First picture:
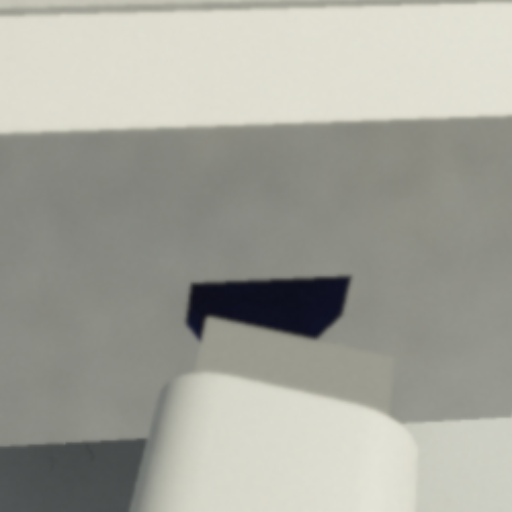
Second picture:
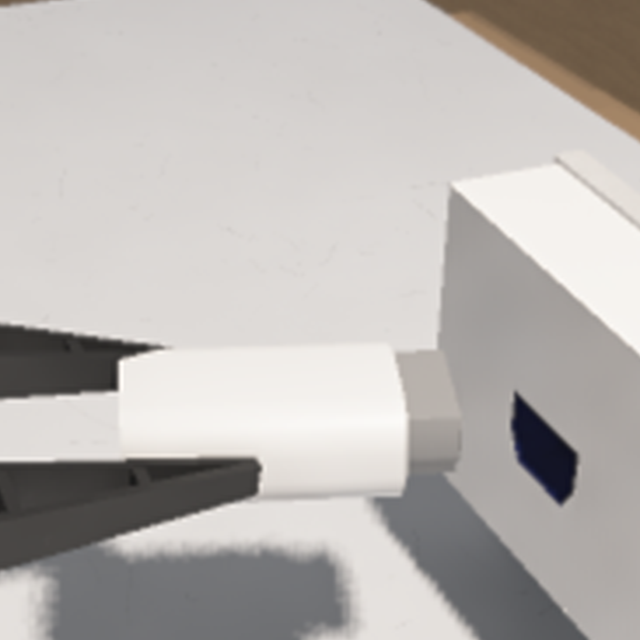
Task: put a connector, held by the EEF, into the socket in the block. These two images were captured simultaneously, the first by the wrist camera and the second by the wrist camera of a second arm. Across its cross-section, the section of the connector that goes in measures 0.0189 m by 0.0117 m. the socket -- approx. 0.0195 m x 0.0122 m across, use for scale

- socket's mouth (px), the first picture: x=265, y=313
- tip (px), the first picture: x=292, y=370
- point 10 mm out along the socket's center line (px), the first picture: x=284, y=382
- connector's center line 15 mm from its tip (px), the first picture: x=273, y=496
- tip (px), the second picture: x=451, y=415
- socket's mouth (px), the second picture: x=542, y=452
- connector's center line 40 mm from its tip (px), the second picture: x=180, y=426
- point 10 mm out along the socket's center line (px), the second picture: x=487, y=467
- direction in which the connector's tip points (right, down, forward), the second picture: [0.98, -0.04, 0.21]
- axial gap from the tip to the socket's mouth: 1.61 cm
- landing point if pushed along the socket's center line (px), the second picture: x=542, y=392
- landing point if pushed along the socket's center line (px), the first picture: x=259, y=255
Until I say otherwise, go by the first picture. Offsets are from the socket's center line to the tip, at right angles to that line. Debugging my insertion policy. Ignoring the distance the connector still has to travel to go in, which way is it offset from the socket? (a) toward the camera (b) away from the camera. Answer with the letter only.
a
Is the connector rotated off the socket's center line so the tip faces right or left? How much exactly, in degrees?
right, 19.4°
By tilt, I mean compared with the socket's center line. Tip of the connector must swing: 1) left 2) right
1
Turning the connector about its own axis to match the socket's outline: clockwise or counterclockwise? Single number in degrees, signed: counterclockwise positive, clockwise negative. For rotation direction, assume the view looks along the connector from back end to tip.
-1.2
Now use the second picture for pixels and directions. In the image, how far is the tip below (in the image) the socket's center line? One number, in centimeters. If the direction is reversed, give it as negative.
-0.91
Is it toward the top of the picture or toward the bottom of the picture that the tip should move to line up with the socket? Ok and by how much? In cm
down, 0.91 cm
